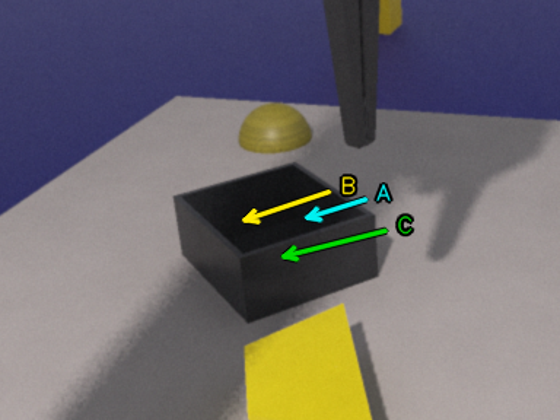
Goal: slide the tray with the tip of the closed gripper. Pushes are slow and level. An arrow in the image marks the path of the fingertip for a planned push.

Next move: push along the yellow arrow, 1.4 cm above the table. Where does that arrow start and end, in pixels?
From (328, 191) to (245, 219)

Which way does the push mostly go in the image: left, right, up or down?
left

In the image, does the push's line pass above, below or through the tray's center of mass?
Above it

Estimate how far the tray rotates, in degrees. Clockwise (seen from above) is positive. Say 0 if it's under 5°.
-30
